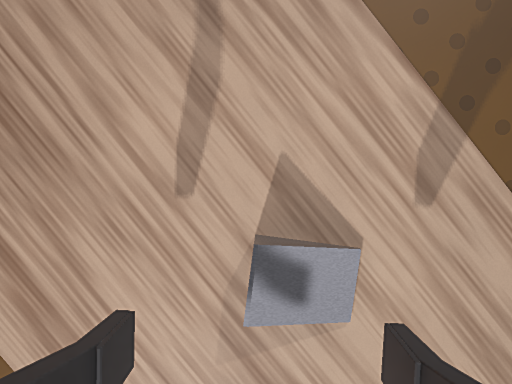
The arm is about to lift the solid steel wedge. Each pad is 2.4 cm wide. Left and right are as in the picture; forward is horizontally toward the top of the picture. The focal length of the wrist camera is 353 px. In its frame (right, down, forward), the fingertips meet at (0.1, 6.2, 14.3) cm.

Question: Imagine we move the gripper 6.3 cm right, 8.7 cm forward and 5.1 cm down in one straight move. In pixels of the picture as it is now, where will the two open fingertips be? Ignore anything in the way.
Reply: (283, 135) and (474, 142)

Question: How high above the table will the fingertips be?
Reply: -1.1 cm

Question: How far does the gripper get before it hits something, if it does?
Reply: About 9.3 cm

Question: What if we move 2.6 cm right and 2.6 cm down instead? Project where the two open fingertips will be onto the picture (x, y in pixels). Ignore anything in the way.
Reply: (209, 313) and (420, 323)

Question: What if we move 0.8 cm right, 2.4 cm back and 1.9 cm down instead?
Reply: (167, 370) and (384, 382)
